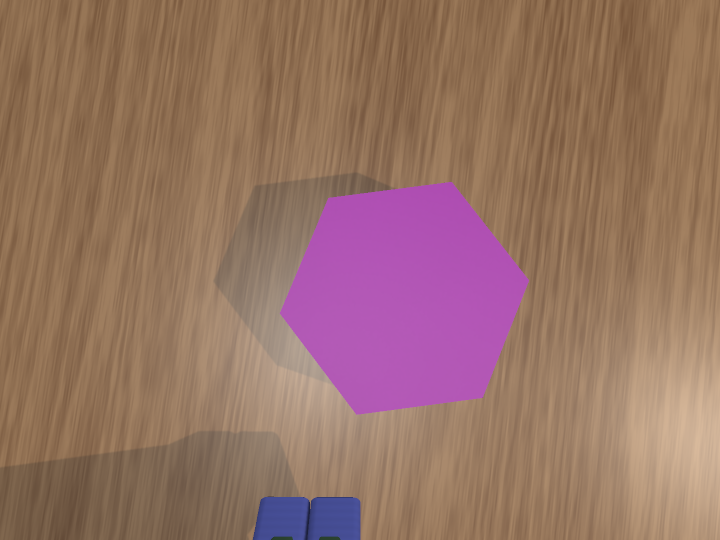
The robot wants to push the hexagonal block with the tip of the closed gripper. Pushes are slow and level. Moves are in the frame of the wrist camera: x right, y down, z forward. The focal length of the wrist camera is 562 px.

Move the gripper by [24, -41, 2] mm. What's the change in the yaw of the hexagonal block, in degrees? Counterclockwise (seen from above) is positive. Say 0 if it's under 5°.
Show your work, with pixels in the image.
The push goes from [311, 525] to [418, 338].
In the image, it goes mostly up.
The center of mass is at [399, 297].
The push's line passes right of the center of mass.
Pushing up, right of the center of mass, turns it counterclockwise.
Answer: 12
